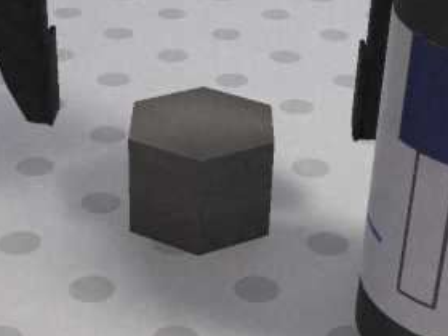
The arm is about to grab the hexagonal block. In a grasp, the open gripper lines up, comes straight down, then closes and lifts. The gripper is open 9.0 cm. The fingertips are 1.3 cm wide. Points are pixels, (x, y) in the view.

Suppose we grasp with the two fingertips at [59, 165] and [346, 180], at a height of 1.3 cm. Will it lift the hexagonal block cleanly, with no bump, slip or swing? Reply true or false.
true
